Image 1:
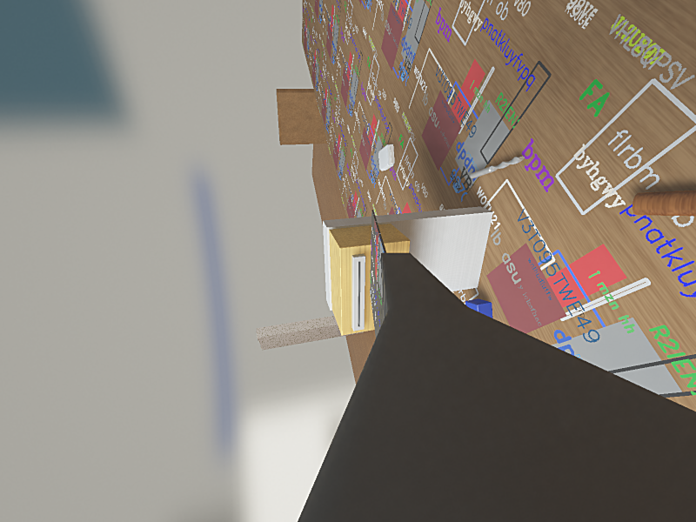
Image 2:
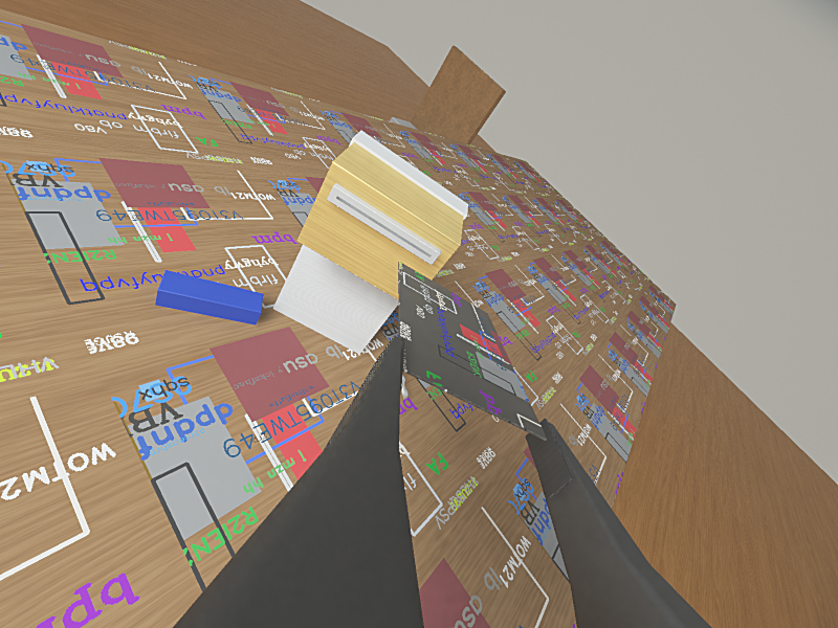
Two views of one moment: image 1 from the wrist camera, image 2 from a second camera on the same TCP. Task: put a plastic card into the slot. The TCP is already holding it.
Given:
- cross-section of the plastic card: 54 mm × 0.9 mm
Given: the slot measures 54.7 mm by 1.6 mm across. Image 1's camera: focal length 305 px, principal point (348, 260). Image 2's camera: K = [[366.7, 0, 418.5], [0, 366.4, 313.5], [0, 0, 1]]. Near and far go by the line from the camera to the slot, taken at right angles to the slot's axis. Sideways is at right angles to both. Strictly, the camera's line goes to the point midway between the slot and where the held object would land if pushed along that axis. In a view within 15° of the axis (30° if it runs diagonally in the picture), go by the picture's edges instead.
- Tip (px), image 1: (371, 253)
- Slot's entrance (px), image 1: (359, 295)
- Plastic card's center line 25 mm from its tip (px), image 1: (374, 269)
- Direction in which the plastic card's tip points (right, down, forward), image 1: [0.01, -0.38, 0.92]
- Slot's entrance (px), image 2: (385, 227)
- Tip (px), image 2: (444, 288)
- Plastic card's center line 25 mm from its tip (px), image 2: (451, 311)
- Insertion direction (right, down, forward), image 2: [0.14, -0.61, 0.78]
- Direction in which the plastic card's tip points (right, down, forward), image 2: [-0.05, -0.46, 0.88]
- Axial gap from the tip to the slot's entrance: 15 mm
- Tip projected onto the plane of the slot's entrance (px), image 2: (447, 272)
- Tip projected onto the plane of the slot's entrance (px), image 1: (364, 243)
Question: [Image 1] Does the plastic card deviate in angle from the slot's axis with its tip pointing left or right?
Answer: Right
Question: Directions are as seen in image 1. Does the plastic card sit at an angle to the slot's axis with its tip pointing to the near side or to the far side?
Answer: Far side
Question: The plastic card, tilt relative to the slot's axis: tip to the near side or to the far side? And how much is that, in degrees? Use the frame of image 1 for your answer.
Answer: 10° to the far side
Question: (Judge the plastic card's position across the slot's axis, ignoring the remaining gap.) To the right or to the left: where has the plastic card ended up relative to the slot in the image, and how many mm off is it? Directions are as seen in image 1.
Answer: To the right, 22 mm
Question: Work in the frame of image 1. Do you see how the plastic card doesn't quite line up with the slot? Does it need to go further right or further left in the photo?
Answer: It needs to go further left.
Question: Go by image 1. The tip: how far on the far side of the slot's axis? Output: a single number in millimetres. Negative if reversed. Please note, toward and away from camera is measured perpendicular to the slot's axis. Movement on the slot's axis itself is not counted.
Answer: -33
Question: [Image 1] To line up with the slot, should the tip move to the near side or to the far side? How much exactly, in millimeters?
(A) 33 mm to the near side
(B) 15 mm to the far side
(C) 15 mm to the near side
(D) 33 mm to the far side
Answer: D
